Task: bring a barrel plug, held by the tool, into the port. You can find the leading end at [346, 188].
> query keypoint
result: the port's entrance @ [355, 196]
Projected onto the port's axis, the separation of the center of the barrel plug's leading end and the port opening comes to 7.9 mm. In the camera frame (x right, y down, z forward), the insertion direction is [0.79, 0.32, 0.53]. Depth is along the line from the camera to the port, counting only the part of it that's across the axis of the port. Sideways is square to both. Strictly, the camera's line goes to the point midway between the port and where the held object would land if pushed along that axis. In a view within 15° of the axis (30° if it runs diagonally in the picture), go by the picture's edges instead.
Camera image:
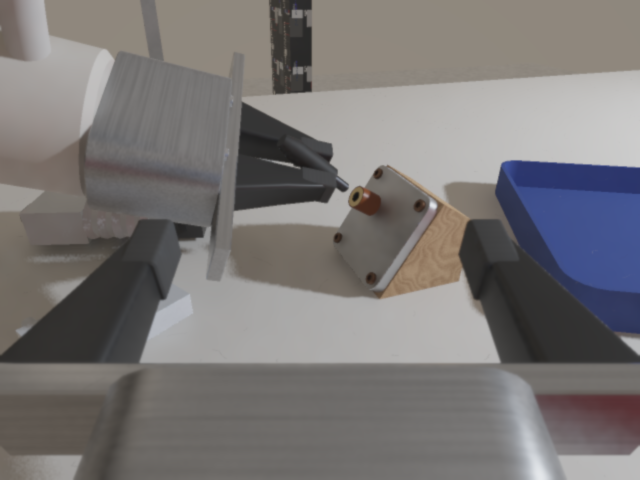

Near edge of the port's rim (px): [358, 198]
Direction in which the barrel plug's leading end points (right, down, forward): [0.72, 0.46, 0.52]
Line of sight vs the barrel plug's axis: 60 deg
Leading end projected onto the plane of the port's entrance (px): [357, 194]
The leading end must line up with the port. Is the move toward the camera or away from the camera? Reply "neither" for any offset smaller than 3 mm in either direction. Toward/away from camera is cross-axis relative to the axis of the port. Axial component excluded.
neither
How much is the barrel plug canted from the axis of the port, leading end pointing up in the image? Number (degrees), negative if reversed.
-9
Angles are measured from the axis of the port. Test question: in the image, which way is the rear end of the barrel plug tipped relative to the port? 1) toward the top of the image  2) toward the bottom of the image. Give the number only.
1
